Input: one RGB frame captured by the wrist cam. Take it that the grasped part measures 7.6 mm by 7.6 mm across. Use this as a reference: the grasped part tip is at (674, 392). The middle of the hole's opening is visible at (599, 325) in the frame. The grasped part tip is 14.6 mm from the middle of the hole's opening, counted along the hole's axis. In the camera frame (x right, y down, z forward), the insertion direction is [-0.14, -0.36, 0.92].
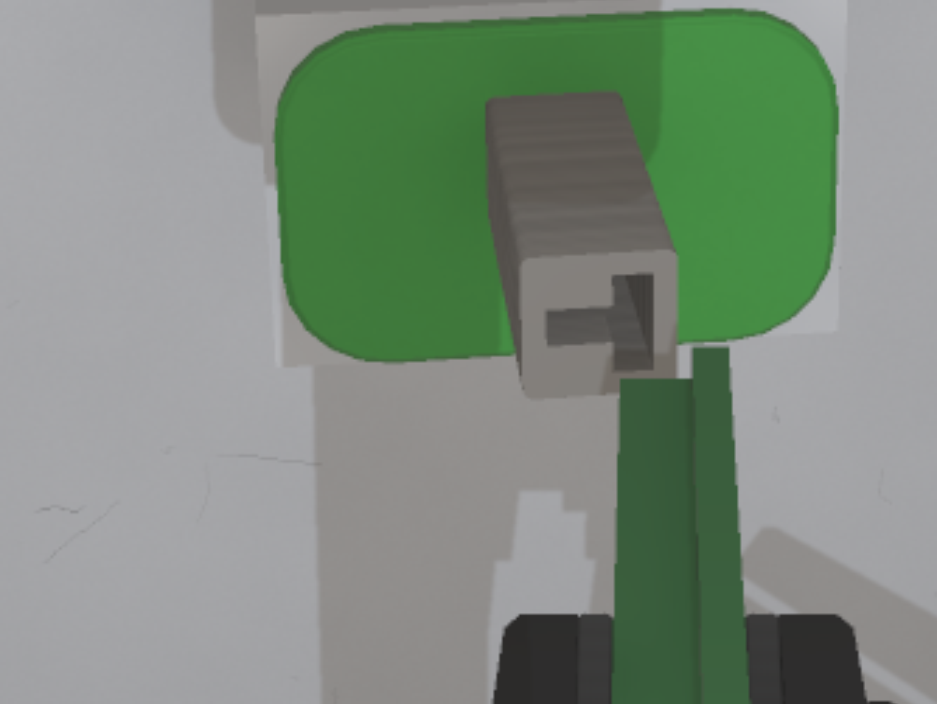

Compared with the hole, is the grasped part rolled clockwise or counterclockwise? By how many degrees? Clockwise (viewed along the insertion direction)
0.0°
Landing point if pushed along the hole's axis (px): (645, 300)
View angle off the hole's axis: 27.6°

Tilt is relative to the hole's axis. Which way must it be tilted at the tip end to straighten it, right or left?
left

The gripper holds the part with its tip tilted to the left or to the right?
The tip is tilted to the right.
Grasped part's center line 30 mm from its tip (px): (677, 636)
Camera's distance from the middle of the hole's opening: 19.4 cm

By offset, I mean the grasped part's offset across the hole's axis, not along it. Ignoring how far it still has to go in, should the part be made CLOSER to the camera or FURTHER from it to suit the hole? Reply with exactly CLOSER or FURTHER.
FURTHER
